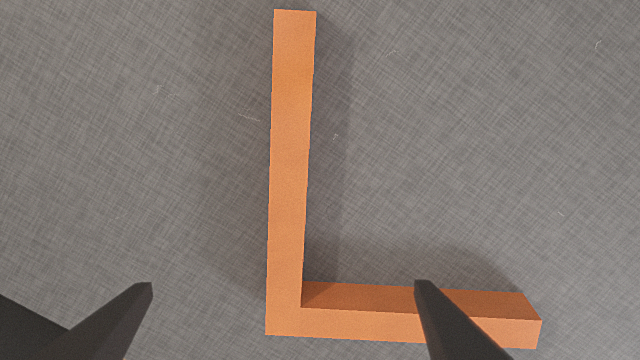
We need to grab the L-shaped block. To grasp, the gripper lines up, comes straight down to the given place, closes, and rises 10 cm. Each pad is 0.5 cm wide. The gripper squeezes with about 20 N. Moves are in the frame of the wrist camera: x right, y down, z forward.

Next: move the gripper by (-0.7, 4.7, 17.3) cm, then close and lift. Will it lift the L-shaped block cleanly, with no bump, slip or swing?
No

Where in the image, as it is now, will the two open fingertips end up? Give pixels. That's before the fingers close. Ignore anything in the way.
(240, 305) and (344, 304)
